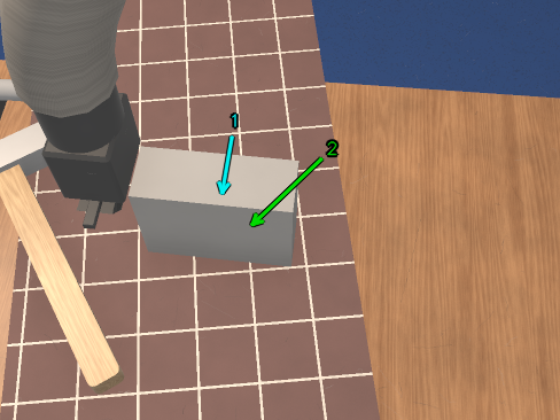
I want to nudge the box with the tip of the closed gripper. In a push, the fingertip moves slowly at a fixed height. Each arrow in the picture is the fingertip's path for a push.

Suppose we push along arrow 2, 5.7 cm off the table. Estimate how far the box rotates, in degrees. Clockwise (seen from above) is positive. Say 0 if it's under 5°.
37
